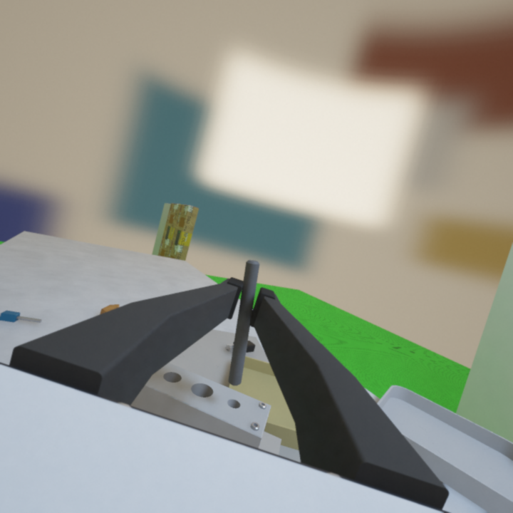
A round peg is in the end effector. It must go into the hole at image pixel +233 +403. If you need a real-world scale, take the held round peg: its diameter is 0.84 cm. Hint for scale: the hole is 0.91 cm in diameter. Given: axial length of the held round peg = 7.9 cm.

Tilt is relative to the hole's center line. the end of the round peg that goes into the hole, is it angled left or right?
right

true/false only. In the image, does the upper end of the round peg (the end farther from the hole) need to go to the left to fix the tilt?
false

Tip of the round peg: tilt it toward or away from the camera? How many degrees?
Toward, 3°

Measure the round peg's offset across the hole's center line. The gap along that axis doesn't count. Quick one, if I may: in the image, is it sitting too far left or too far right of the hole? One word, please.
left

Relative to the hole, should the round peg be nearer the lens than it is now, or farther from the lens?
Farther

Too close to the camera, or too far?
Too close.

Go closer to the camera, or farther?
Farther.
